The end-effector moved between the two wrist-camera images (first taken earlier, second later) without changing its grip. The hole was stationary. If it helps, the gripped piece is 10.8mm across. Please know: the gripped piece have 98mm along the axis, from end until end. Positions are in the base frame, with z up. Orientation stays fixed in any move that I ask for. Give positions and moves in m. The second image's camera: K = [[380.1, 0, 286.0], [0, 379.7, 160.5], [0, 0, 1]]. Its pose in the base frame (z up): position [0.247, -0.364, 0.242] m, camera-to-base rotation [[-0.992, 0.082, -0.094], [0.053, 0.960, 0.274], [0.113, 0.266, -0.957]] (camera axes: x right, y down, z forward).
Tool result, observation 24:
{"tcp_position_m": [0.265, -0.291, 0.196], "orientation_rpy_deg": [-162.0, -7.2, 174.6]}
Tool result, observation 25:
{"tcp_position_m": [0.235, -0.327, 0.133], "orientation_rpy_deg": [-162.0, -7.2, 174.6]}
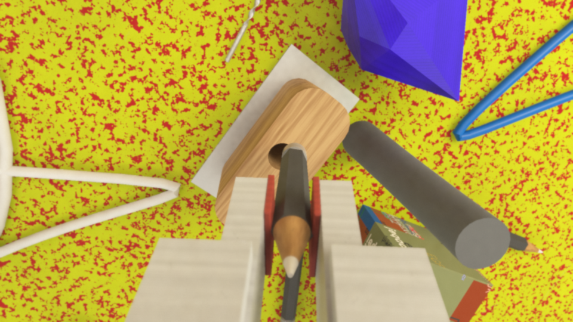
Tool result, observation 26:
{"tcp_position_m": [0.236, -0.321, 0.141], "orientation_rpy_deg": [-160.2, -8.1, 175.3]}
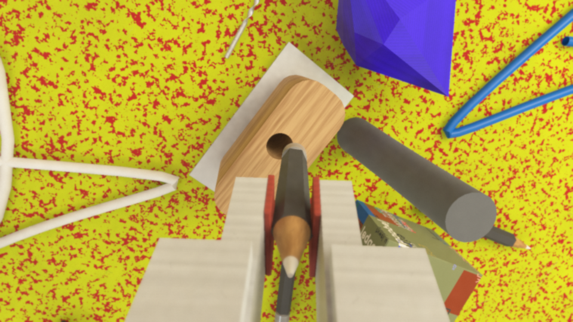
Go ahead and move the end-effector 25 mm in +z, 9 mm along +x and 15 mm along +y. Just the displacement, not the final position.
[0.009, 0.015, 0.025]
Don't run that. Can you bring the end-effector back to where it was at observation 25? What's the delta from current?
[-0.001, -0.006, -0.008]
